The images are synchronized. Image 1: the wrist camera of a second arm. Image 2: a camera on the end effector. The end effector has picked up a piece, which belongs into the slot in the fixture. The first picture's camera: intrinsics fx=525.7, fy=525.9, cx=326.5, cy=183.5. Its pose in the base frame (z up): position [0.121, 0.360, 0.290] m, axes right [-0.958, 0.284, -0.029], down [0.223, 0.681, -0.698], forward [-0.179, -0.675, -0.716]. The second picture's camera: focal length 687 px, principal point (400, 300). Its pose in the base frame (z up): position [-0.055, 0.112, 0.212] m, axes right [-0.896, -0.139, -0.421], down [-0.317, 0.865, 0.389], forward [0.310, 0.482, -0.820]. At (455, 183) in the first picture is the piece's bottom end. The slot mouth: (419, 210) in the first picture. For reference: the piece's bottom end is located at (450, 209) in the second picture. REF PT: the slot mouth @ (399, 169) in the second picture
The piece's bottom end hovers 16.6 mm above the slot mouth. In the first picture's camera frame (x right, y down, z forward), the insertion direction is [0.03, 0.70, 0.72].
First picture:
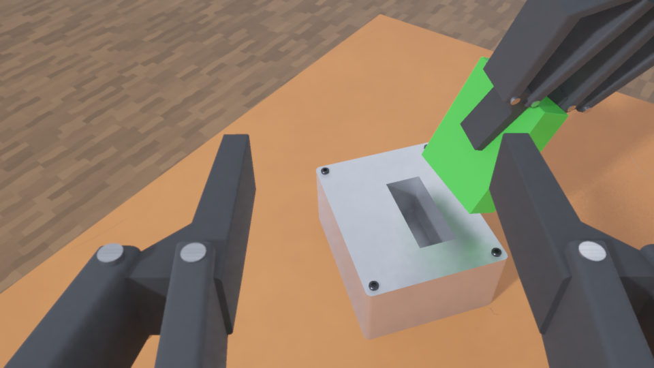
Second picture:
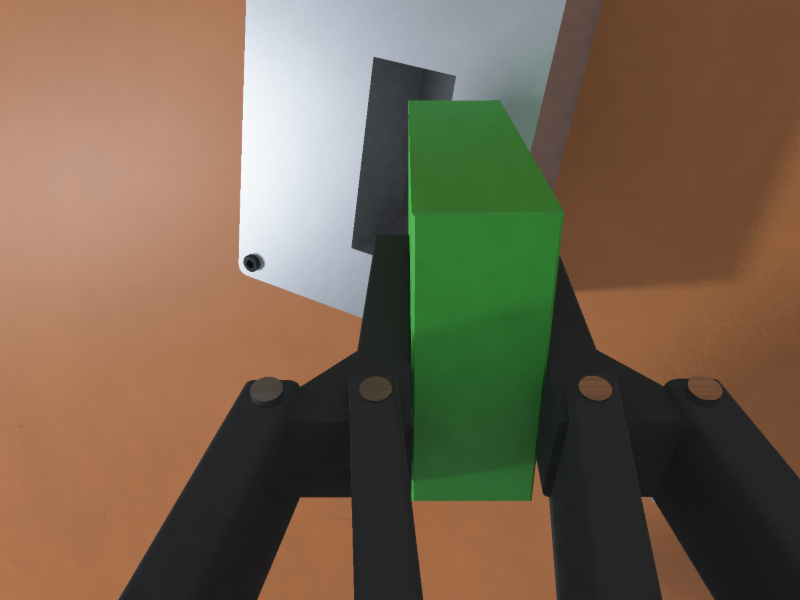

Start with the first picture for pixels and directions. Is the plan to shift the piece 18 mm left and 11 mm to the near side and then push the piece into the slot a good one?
Not yet. Tilt the piece's rear end 20 deg left and 15 deg to the near side, pivoting on its leading end. Twist it 9 deg clockwise, as seen from its rear end. Then make that move, and slide it straight in.
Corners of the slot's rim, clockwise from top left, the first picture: (386, 184), (418, 176), (456, 238), (419, 248)
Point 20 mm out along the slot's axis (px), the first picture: (422, 187)
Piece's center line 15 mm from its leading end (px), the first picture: (469, 164)
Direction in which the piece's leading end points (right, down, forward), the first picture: [-0.37, 0.74, 0.56]
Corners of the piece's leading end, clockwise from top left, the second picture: (410, 102), (497, 101), (485, 302), (410, 302)
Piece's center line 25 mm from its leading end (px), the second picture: (458, 252)
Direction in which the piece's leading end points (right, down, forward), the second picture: [0.00, -0.47, 0.88]
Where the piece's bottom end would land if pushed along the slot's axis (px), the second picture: (473, 191)
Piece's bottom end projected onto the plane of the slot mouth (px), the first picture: (451, 202)
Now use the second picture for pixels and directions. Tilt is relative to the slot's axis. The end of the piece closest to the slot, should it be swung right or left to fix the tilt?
It should be swung right.
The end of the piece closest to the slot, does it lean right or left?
It leans left.
